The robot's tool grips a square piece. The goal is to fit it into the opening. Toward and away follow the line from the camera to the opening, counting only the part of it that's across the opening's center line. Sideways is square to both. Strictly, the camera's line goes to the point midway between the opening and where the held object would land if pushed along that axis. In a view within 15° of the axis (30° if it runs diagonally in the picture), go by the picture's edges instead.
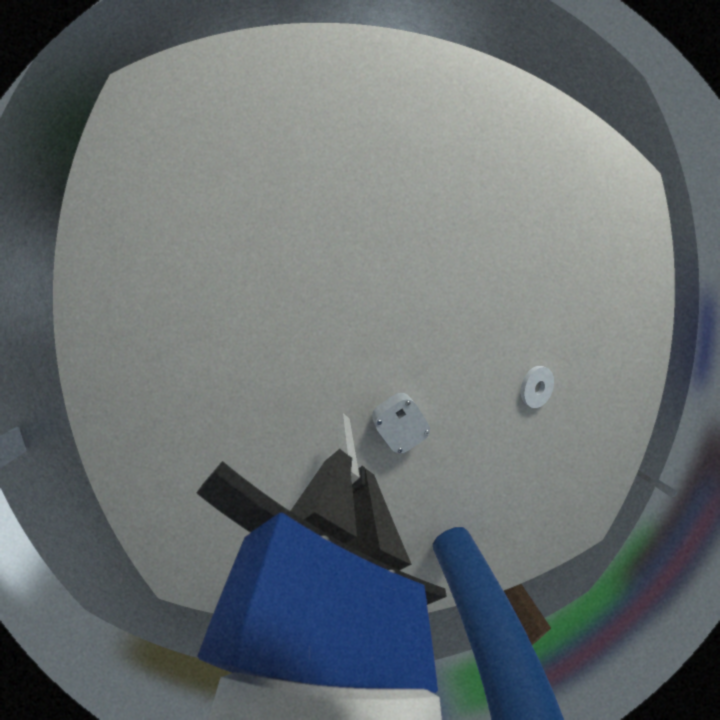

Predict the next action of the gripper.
Turn the square piece 13° clockwise, as seen from its back end. Move the square piece 0.0456 m to the right and 0.0198 m further from the camera. Then guide it straight in.
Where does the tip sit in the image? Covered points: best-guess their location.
(343, 418)
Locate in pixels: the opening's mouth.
(400, 413)
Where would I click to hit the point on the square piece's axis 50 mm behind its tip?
(347, 450)
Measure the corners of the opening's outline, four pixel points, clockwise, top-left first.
(395, 413), (402, 408), (406, 414), (399, 419)
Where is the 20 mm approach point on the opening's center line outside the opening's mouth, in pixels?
(407, 423)
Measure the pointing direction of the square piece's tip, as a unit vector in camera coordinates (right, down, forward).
[-0.10, -0.21, 0.97]
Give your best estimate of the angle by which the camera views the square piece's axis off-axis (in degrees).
24°
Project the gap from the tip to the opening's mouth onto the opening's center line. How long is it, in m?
0.0089 m
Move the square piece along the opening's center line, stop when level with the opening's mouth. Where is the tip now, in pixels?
(342, 414)
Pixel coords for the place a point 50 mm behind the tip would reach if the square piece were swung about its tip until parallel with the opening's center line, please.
(348, 449)
